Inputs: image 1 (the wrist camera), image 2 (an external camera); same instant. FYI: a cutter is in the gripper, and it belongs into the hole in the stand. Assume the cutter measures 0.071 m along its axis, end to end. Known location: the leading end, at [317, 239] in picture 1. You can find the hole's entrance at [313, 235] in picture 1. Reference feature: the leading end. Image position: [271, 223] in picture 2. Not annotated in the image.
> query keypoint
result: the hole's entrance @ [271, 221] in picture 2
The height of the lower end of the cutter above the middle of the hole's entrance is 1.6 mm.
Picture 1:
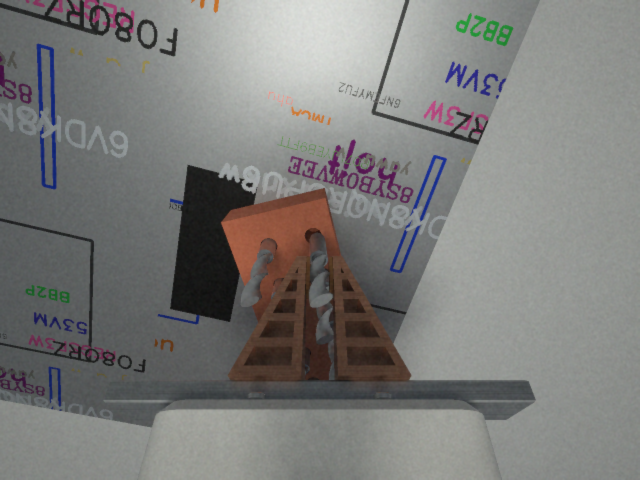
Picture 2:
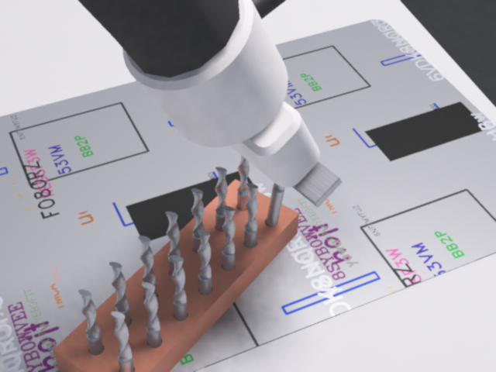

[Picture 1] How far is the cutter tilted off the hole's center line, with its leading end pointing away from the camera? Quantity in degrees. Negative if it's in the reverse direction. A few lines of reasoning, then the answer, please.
Leading end at [317, 239]
50 mm back along its center line: [319, 275]
If it were straight, that would be at [316, 289]
The difference has a component of 13.7 px nearer to the camera
At about 2.33 px/mm, that's 13.7 / 2.33 = 5.9 mm
Its rear end leans asin(5.9 / 50) = 7° that way, so its leading end points further from the camera
So: 7
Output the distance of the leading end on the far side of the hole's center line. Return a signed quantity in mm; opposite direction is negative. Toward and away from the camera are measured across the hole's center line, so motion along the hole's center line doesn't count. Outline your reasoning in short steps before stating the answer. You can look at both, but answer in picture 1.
Picture 1: leading end at [317, 239], hole at [313, 235]
Picture 2: leading end at [271, 223], hole at [271, 221]
Let g be the gap along the axis, d the offset away from picture 1's camera, and s the offset to the right in picture 1
s ≈ 2.2 mm
In picture 1 it looks 1.9 mm out along the axis: 0.37 g + 0.93 d - 0.02 s = 1.9
In picture 2 it looks -0.8 mm out along the axis: 0.68 g - 0.49 d - 0.55 s = -0.8
Solving: g = 1.6 mm, d = 1.4 mm
So: 1.4
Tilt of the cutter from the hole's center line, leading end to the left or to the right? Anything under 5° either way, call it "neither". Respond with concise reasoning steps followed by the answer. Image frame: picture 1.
Leading end at [317, 239]
50 mm back along its center line: [319, 275]
If it were straight, that would be at [316, 289]
The difference has a component of 2.7 px to the right
At about 2.65 px/mm, that's 2.7 / 2.65 = 1.0 mm
Its rear end leans asin(1.0 / 50) = 1° that way, so its leading end points to the left
So: neither
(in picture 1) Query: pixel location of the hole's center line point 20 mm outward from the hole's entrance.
[312, 251]
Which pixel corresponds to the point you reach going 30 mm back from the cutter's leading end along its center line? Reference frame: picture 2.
[278, 190]
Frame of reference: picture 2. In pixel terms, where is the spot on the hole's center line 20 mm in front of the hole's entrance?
[272, 201]
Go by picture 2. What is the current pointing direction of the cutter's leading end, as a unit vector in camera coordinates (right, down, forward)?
[-0.12, 0.74, 0.66]
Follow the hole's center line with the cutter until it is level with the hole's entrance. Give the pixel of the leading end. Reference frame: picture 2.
[271, 224]
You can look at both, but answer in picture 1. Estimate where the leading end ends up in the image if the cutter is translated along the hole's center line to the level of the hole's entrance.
[317, 238]
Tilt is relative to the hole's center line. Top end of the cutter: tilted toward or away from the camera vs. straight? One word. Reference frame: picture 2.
away
